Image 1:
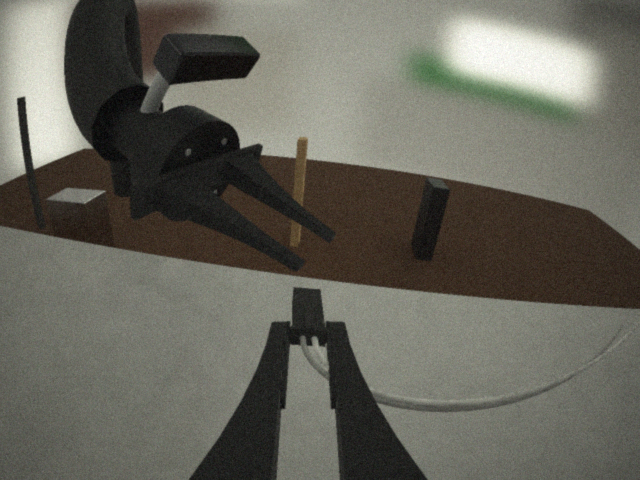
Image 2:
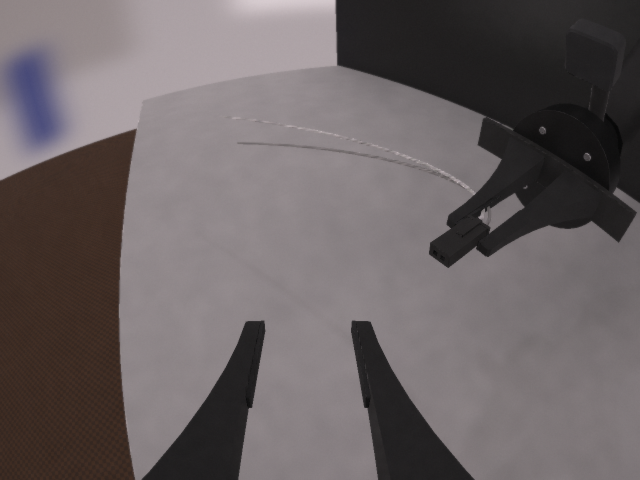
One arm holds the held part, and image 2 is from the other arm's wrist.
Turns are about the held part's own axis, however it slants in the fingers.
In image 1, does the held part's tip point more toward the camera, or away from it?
Away
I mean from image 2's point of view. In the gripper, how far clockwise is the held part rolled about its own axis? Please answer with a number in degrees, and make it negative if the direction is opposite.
-6
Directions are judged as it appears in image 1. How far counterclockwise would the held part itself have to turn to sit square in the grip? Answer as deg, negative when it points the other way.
6
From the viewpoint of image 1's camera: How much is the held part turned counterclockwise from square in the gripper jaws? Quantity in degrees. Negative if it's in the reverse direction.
-6
